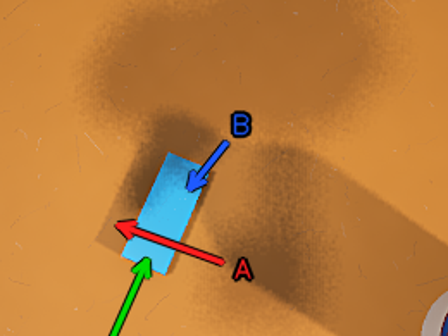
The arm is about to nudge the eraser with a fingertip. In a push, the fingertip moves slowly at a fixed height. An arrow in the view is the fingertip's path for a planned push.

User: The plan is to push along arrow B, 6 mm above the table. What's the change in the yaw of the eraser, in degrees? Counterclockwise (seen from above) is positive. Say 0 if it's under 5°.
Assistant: 0
